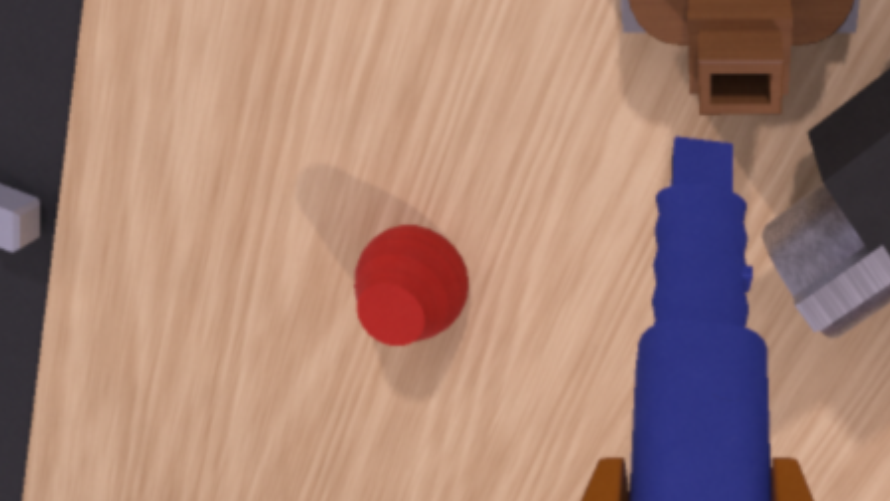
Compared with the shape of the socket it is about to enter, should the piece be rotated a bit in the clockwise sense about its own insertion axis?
No

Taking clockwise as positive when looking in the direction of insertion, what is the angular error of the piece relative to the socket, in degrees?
9°

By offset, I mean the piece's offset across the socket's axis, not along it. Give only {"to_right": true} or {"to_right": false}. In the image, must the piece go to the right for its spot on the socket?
{"to_right": true}

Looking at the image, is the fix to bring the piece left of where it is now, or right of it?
The fix is to bring it right.

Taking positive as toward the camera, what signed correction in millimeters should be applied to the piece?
-1.1 mm

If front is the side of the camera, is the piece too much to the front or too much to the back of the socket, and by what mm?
Too much to the front, 1.1 mm.

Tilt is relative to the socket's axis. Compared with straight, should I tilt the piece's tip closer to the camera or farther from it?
Farther from the camera.

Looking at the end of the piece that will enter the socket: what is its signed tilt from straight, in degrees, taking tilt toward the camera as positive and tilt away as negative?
13°
